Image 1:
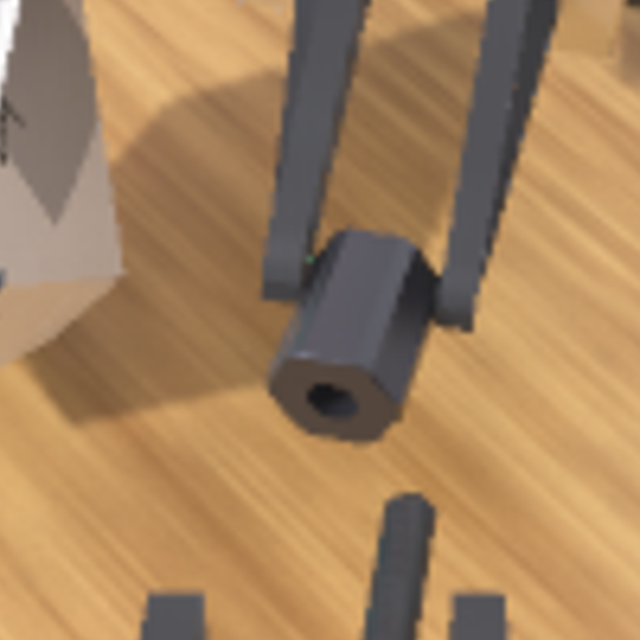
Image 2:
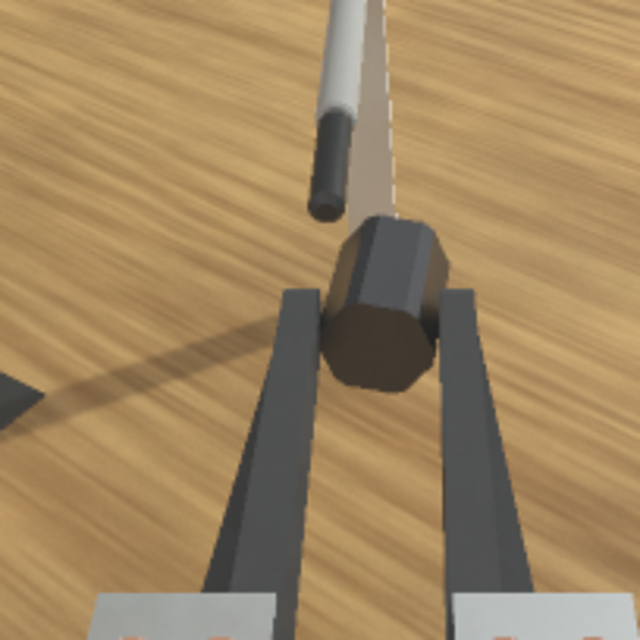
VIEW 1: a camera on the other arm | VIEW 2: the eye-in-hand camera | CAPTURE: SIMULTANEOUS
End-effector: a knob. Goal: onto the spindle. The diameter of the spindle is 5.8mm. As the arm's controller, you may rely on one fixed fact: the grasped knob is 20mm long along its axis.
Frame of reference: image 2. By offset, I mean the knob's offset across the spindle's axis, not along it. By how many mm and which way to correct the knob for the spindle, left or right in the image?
10.6 mm left
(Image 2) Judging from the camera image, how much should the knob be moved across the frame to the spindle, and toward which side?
10.6 mm toward the left
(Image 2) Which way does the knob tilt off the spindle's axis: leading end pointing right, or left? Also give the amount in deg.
7° right
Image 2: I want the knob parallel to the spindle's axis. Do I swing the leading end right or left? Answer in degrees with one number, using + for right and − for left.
-7
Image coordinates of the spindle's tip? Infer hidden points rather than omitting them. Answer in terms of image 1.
(412, 500)
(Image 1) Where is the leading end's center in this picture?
(332, 401)
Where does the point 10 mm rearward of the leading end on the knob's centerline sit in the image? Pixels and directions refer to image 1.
(356, 335)
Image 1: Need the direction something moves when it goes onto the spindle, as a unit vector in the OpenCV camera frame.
[-0.15, 0.78, -0.61]
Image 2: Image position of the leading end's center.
(395, 257)
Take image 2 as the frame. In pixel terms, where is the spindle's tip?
(325, 212)
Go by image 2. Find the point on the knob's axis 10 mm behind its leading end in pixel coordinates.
(385, 302)
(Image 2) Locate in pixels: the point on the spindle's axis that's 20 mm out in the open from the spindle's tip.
(317, 294)
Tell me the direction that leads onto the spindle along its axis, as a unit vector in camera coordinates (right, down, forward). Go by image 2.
[0.00, -0.50, 0.87]
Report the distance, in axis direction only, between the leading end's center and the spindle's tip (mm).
11.3
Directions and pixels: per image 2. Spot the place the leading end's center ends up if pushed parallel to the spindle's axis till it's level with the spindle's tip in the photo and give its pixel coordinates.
(396, 213)
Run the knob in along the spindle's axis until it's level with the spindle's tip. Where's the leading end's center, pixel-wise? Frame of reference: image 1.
(315, 485)
